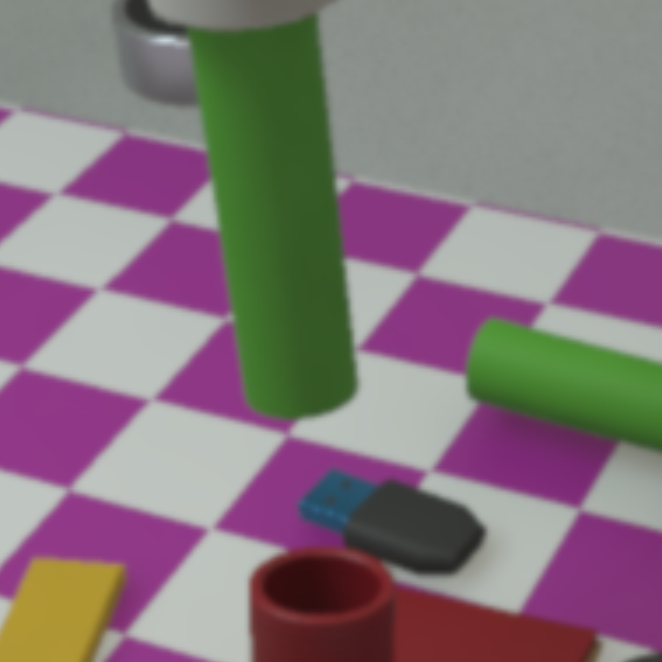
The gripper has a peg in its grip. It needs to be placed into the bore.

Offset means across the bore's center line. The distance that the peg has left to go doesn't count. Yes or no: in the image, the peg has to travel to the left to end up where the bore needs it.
No
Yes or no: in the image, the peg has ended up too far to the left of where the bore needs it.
Yes
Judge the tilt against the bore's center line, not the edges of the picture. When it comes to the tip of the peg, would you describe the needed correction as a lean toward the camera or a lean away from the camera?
Toward
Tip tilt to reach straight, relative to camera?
5° toward the camera.
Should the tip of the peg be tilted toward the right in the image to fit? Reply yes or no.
no
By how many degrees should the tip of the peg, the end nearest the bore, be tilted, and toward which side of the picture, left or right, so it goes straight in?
6° to the left
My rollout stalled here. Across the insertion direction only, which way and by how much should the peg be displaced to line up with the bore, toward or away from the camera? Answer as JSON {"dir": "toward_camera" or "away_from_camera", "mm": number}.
{"dir": "toward_camera", "mm": 15.2}
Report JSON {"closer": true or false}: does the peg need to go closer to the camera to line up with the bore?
{"closer": true}
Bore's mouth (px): (322, 581)
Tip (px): (302, 389)
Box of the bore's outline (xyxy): [262, 551, 381, 613]
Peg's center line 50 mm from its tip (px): (258, 62)
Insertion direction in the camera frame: [-0.05, 0.84, 0.54]
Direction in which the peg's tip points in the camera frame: [0.05, 0.78, 0.63]
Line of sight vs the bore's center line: 59 degrees
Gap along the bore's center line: 24.2 mm
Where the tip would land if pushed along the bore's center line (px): (303, 531)
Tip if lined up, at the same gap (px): (321, 435)
